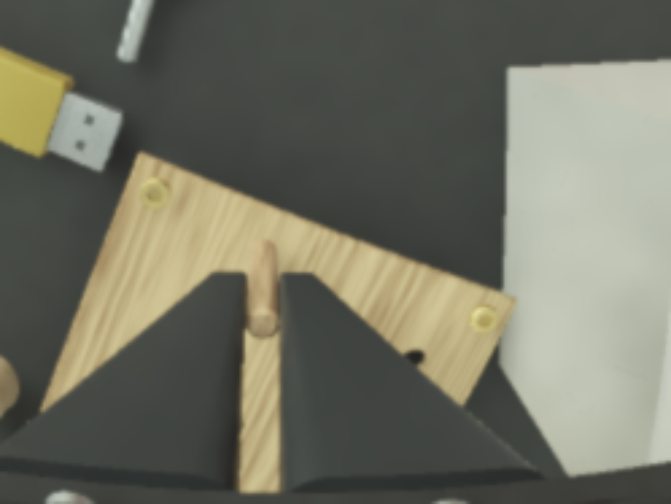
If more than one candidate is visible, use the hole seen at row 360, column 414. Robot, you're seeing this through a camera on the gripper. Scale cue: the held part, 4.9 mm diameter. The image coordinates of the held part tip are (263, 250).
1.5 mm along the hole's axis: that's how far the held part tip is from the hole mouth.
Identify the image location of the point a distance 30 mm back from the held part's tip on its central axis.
(262, 315)

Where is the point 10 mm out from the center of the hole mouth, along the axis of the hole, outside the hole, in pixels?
(423, 384)

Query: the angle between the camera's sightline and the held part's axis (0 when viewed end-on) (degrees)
19°

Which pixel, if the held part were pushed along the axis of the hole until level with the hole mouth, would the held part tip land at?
(263, 248)

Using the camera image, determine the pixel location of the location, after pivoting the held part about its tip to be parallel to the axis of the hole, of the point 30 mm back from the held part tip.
(262, 315)

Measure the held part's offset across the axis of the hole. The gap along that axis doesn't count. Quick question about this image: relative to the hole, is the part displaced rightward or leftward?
It's displaced leftward.

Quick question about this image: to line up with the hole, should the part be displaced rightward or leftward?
It should be displaced rightward.

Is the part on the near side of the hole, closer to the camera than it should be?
Yes

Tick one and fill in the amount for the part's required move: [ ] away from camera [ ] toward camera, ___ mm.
Away from camera, 30 mm

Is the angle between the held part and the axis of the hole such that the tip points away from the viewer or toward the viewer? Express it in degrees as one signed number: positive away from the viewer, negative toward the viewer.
0
